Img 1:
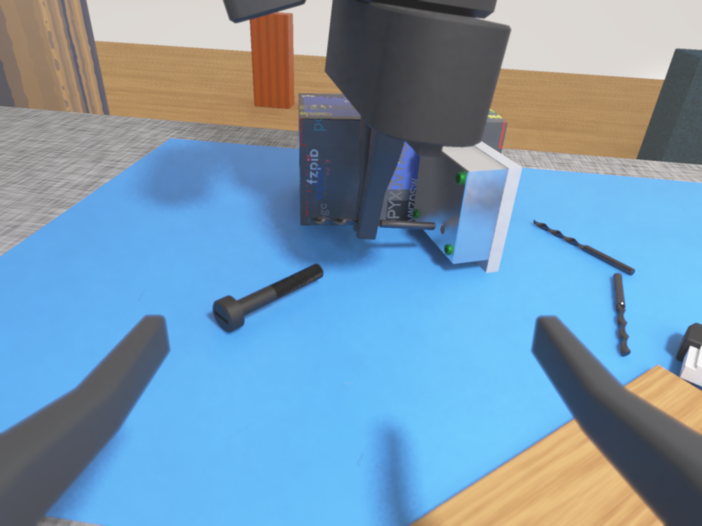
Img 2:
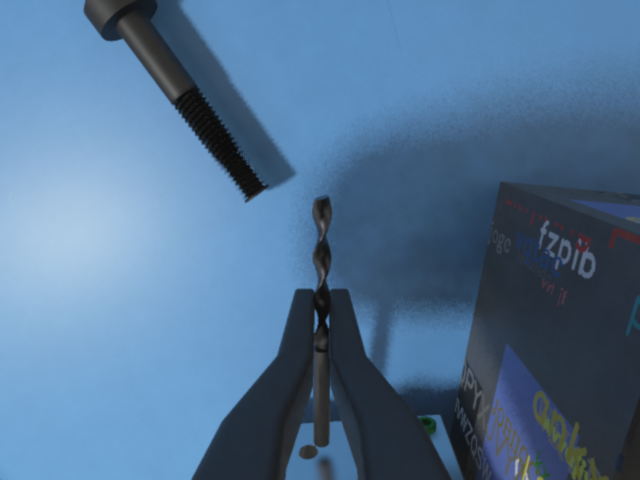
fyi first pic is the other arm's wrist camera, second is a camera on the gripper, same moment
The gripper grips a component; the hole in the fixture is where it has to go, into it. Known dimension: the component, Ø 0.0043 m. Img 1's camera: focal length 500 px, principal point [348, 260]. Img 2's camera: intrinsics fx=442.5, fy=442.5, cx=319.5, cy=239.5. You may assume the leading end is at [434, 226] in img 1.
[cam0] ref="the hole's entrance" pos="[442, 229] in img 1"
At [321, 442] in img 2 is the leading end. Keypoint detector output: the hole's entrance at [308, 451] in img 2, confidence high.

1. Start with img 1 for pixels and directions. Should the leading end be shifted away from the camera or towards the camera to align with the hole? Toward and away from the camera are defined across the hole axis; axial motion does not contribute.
towards
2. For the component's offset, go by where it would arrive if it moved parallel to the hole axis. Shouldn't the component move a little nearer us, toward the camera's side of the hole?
Yes
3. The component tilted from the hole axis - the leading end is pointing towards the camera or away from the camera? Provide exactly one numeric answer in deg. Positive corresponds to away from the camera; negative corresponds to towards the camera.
-2
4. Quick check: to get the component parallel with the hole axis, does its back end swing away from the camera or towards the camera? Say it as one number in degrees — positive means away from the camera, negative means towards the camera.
-2
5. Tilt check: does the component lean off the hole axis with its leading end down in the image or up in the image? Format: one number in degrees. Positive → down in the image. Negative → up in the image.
8
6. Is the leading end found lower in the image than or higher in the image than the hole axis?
higher
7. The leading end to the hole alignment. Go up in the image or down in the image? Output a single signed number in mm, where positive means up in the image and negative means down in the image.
-2.0
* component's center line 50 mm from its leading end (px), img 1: [343, 221]
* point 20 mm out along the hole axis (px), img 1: [407, 232]
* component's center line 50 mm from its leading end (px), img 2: [321, 273]
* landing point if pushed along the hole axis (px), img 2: [322, 451]
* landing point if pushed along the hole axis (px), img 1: [439, 225]
